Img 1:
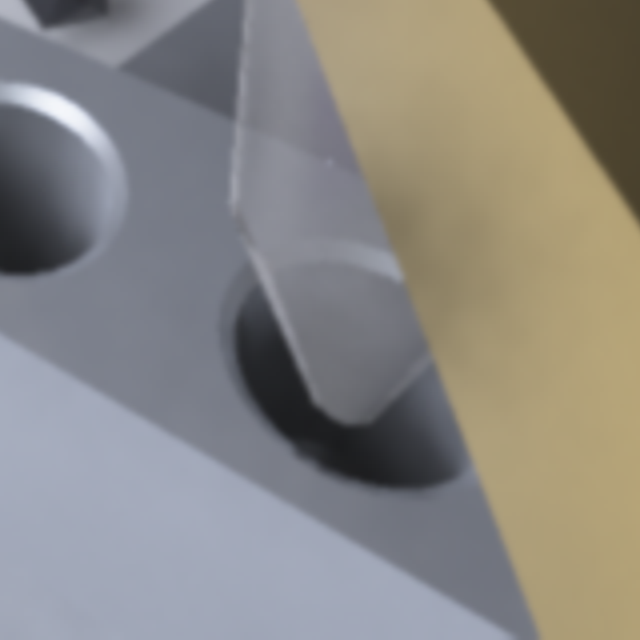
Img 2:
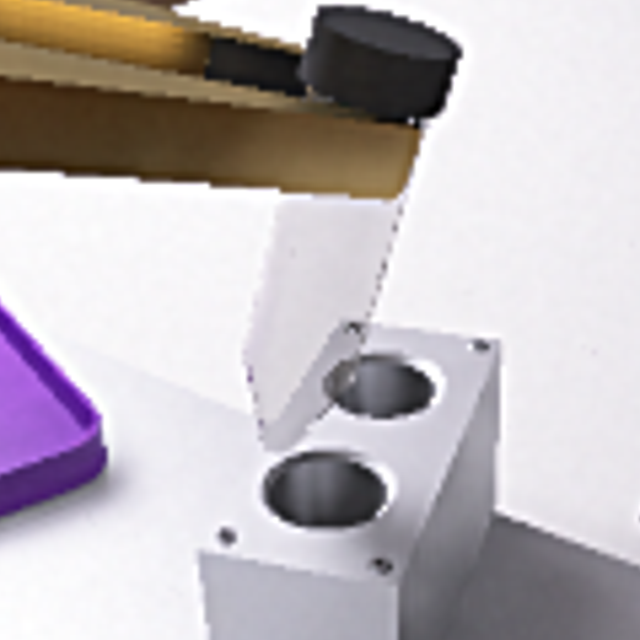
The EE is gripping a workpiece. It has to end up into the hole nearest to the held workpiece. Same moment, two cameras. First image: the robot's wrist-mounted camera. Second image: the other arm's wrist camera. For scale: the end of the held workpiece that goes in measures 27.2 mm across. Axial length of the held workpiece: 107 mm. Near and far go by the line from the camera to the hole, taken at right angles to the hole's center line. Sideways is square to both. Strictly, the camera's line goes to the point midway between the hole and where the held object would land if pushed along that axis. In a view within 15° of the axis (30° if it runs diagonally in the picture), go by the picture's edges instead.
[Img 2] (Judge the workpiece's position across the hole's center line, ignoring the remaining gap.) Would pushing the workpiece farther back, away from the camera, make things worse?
Yes

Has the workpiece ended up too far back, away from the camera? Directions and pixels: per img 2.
Yes

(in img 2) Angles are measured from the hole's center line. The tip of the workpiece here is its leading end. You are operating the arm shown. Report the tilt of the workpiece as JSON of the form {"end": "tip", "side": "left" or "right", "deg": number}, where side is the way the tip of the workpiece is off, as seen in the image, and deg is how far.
{"end": "tip", "side": "left", "deg": 15.7}

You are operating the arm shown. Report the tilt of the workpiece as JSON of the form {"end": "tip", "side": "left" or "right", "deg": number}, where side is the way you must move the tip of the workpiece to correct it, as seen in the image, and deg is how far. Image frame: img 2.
{"end": "tip", "side": "right", "deg": 15.7}

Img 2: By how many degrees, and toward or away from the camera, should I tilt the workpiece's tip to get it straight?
2.0 degrees, away from the camera.

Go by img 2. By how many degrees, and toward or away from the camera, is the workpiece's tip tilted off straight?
2.0 degrees, toward the camera.

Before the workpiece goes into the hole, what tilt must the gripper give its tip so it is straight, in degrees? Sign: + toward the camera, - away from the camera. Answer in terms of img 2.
-2.0°

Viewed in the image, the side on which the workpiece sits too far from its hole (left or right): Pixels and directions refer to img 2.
Left

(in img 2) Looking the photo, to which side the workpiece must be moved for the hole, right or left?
Right
